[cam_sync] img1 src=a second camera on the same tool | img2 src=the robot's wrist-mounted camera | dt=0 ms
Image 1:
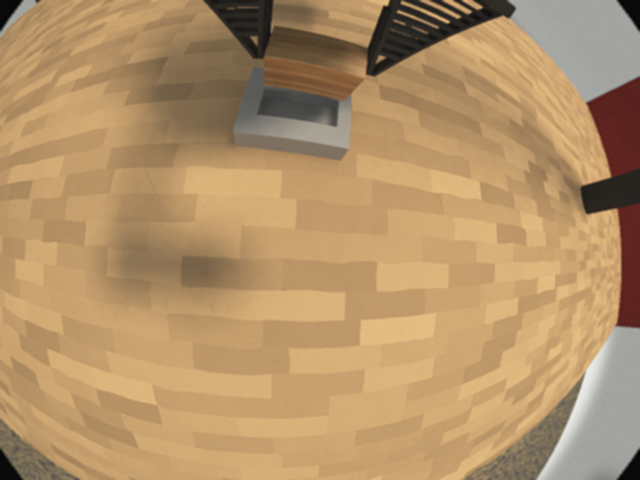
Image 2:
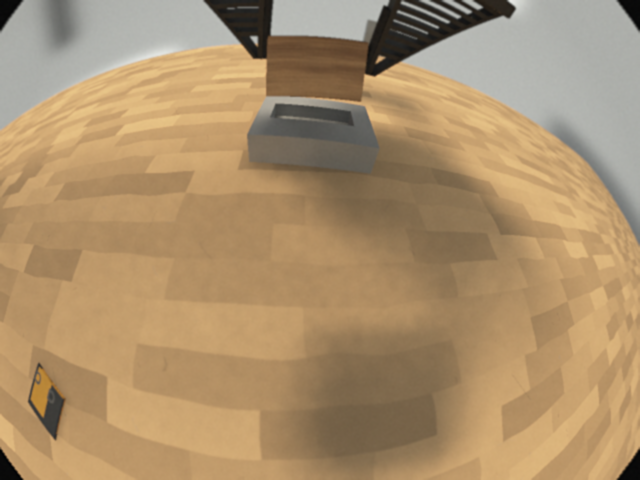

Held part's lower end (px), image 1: (307, 77)
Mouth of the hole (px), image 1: (299, 106)
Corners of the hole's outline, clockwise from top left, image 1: (264, 88), (339, 101), (337, 127), (257, 114)
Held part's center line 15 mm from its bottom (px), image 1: (314, 61)
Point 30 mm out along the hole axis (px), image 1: (311, 59)
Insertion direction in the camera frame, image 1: [-0.20, 0.09, 0.98]
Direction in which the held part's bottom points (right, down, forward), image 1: [-0.22, -0.19, 0.96]
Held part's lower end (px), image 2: (313, 95)
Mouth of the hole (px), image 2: (312, 113)
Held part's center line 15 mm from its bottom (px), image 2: (316, 60)
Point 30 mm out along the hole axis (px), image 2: (321, 50)
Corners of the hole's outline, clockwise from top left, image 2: (275, 103), (350, 111), (354, 126), (269, 117)
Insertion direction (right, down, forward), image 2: [-0.13, 0.56, 0.82]
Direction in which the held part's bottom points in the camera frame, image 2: [-0.07, 0.76, 0.64]
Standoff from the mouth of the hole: 11.7 mm
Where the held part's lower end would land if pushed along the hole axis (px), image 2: (310, 120)
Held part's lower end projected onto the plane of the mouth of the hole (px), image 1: (303, 93)
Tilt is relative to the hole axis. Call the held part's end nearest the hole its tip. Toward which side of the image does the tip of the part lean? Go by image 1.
Left
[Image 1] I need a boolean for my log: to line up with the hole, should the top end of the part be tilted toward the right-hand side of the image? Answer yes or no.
no
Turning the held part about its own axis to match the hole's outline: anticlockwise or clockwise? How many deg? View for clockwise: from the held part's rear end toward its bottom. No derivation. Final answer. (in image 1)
0°
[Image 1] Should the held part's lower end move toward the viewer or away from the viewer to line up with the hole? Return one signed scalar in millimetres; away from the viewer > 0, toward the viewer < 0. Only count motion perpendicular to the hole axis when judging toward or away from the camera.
-8.2
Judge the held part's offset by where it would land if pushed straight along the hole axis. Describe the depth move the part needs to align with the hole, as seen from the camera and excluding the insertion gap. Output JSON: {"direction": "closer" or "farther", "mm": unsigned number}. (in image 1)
{"direction": "closer", "mm": 8.2}
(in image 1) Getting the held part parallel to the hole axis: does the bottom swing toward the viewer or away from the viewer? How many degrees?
16° toward
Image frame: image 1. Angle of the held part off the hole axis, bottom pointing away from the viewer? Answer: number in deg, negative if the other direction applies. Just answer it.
16
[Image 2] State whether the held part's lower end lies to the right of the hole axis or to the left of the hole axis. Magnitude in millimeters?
0.6 mm left
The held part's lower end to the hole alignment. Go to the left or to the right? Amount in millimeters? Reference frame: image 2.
0.6 mm right
